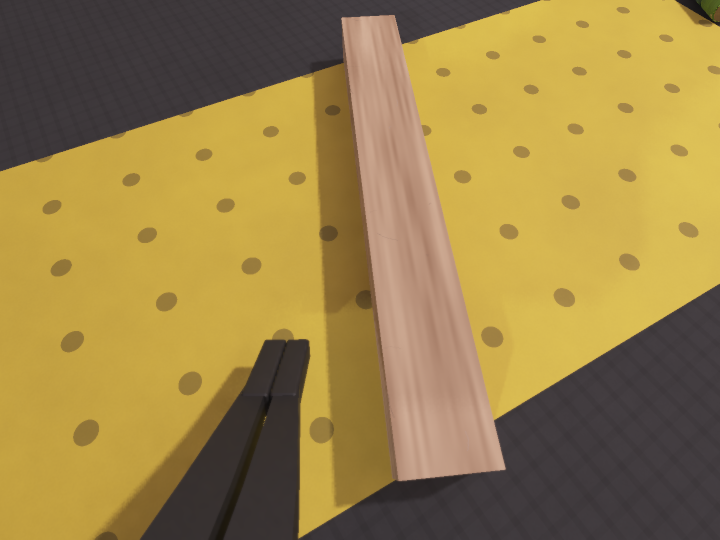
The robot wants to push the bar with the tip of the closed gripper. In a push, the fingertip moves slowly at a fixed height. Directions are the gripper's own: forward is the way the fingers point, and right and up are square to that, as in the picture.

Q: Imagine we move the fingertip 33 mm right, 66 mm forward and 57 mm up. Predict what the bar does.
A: It slides along with almost no turn.

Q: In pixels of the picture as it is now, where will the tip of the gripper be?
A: [373, 167]
